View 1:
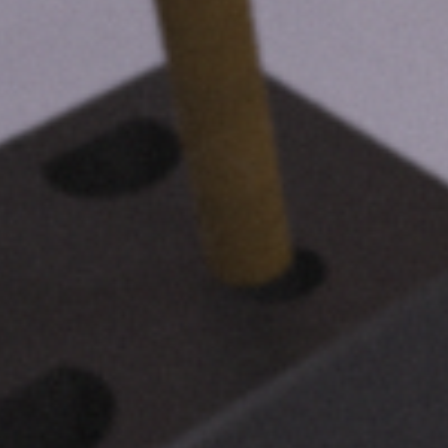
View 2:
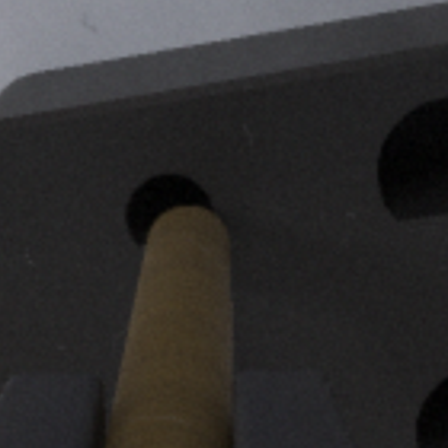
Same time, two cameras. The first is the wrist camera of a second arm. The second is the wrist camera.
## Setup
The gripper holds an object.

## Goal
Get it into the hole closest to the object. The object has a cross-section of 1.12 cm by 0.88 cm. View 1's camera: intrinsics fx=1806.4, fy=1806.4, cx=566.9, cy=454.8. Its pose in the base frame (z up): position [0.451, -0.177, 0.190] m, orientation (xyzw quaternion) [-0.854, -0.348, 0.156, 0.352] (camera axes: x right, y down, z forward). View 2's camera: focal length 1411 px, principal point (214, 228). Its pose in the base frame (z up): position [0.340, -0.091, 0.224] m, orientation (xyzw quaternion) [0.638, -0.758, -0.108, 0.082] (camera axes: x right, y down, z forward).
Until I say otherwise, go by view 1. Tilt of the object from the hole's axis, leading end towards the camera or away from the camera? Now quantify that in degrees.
1.4° away
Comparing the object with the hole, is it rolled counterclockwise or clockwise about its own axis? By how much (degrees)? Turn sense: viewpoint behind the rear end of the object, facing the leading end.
9.0° clockwise
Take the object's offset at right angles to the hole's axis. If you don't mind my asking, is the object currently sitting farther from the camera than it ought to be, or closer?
farther
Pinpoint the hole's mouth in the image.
(280, 273)
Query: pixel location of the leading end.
(248, 257)
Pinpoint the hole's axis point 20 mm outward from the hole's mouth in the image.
(259, 146)
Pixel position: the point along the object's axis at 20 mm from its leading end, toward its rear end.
(226, 131)
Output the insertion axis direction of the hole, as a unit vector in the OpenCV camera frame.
[0.02, 0.71, 0.70]
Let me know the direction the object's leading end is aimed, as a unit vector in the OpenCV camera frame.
[0.01, 0.69, 0.72]
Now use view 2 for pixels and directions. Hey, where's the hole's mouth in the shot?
(169, 216)
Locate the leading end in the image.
(188, 245)
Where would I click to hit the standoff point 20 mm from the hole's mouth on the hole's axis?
(162, 259)
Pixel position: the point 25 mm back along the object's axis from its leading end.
(183, 300)
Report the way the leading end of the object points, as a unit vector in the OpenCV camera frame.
[0.01, -0.25, 0.97]
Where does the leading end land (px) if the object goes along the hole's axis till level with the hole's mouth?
(189, 242)
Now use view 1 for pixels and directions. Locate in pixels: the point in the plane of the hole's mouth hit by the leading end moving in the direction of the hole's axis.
(250, 266)
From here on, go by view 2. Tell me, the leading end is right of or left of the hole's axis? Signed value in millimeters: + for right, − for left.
3
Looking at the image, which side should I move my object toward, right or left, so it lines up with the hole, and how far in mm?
Left, 3 mm
